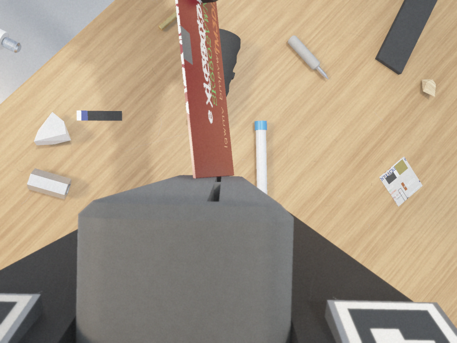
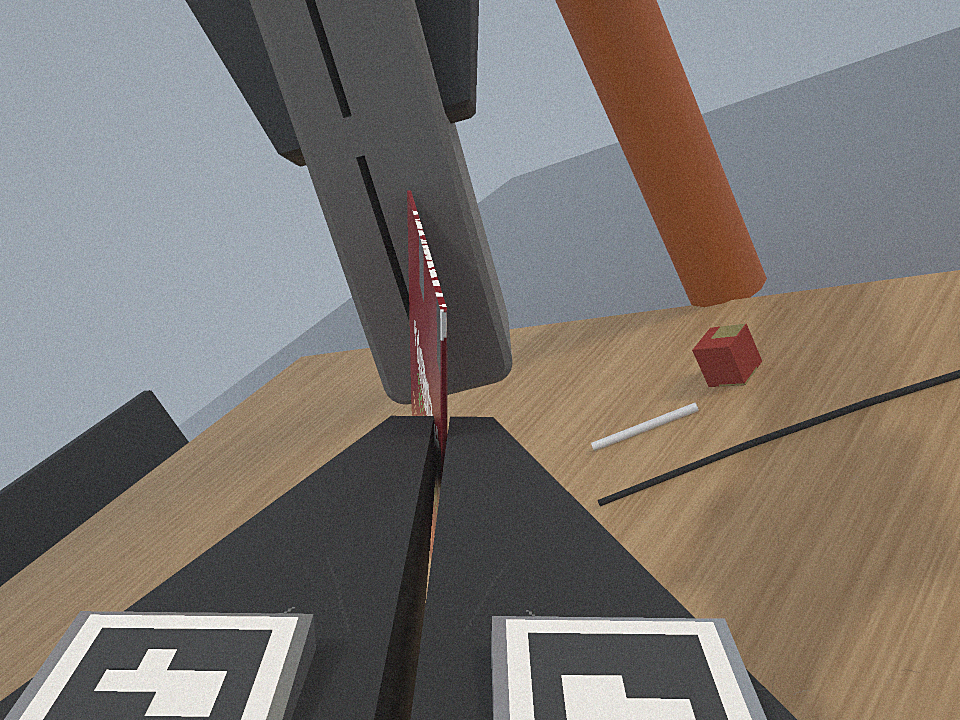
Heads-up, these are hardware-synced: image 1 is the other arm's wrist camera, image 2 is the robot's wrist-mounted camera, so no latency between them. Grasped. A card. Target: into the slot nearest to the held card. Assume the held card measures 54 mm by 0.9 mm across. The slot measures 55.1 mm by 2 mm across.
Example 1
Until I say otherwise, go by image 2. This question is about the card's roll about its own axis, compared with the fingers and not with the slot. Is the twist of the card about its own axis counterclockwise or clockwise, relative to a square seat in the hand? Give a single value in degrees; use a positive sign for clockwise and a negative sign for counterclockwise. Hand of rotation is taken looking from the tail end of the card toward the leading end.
0
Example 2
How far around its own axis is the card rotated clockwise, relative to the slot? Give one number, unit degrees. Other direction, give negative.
16
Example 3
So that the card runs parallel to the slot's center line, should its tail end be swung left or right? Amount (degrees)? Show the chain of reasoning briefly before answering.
Leading end at (411, 304)
50 mm back along its center line: (426, 389)
If it were straight, that would be at (388, 388)
The difference has a component of 36.0 px right
At about 5.55 px/mm, that's 36.0 / 5.55 = 6.5 mm
Its tail end leans asin(6.5 / 50) = 7° that way, so its leading end points left
Final answer: left, 7°
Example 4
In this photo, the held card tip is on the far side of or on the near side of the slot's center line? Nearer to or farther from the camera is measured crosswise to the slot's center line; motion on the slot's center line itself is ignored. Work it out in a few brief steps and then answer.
Image 2: leading end at (411, 304), slot at (397, 272)
Image 1: leading end at (217, 176), slot at (218, 178)
Let g be the gap along the axis, d the offset away from image 2's camera, and s the offset to the right in image 2
s ≈ 5.3 mm
In image 2 it looks 6.1 mm out along the axis: 0.28 g + 0.96 d - 0.05 s = 6.1
In image 1 it looks 0.7 mm out along the axis: 1.0 g + 0.03 d + 0.02 s = 0.7
Solving: g = 0.4 mm, d = 6.5 mm
Final answer: far side
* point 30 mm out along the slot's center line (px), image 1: (220, 102)
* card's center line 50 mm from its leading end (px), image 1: (204, 57)
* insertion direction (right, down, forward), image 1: [-0.03, 1.00, 0.02]
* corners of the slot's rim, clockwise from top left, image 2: (356, 159), (364, 156), (434, 374), (426, 376)
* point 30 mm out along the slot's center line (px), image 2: (383, 312)
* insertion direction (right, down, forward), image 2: [0.00, -0.36, 0.93]
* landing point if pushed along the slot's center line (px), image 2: (411, 304)
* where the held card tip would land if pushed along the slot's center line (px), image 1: (217, 177)
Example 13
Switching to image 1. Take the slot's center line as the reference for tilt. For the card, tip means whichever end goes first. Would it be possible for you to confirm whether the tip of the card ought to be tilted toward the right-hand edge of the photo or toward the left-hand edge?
It ought to be tilted toward the left-hand edge.
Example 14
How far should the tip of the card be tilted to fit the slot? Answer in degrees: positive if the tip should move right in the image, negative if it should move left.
-7°
